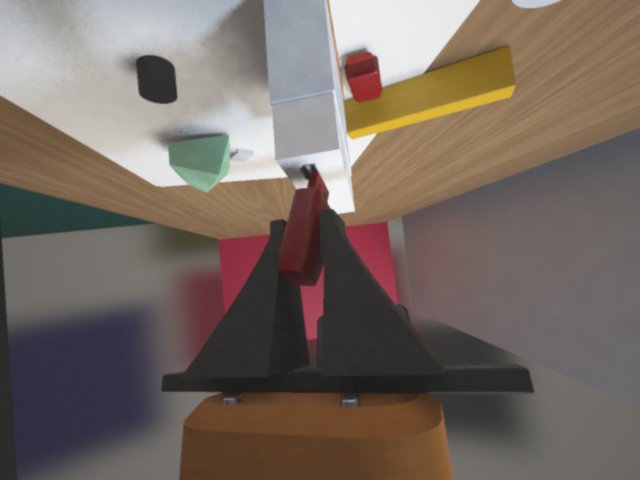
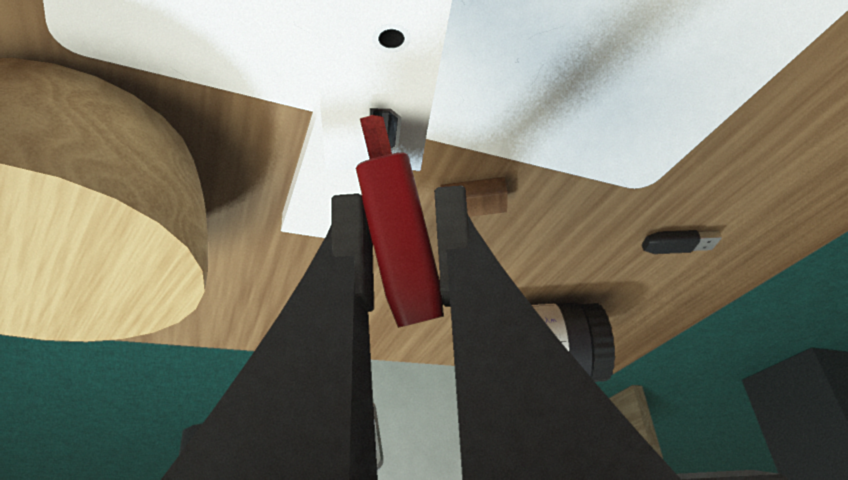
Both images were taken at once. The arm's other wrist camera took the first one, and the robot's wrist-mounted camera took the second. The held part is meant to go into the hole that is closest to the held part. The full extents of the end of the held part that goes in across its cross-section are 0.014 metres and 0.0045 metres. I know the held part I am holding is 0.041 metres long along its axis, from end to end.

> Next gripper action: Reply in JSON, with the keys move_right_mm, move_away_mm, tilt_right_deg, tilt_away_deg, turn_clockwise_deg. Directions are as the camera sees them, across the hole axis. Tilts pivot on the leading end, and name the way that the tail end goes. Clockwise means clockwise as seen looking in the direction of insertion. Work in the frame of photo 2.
{"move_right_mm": 2.1, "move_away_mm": 5.1, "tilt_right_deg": -12, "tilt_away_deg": -17, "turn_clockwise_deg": 10}
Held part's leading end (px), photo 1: (319, 182)
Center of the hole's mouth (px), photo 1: (310, 173)
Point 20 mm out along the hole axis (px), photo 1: (314, 223)
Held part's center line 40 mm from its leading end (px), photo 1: (298, 277)
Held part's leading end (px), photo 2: (374, 126)
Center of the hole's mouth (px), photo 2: (384, 132)
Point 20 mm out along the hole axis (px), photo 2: (387, 215)
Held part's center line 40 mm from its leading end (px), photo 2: (420, 319)
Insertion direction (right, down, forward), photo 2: [-0.06, -0.90, 0.43]
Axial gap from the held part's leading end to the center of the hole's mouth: 2.3 mm
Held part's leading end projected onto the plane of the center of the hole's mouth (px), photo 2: (373, 117)
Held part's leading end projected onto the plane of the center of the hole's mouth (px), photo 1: (318, 177)
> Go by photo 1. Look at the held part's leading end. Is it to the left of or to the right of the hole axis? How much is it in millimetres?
Right, 3.2 mm
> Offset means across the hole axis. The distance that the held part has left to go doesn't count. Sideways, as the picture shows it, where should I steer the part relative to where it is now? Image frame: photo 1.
Further left
